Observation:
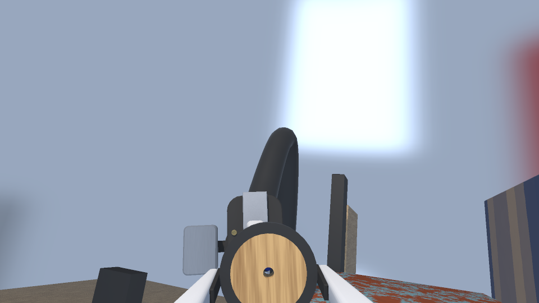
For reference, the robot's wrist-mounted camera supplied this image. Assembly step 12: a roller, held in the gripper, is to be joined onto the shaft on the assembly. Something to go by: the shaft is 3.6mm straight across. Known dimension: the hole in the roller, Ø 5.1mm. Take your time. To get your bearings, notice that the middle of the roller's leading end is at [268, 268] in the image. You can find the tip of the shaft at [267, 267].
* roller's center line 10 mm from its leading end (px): [268, 272]
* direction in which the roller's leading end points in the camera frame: [-0.01, 0.18, 0.98]
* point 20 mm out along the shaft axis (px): [271, 272]
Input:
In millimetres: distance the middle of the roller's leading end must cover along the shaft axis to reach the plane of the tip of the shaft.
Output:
Can't tell exactly when looking along the axis: roughly 1 to 18 mm. A look from the side would help.
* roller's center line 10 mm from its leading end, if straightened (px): [270, 271]
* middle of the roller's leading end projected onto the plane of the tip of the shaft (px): [267, 267]
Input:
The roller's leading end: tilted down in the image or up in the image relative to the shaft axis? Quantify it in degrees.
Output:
up, 4 degrees
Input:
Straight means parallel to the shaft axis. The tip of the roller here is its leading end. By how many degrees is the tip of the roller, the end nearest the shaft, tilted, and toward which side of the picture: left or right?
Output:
4° to the right
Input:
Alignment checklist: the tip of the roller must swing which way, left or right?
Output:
left
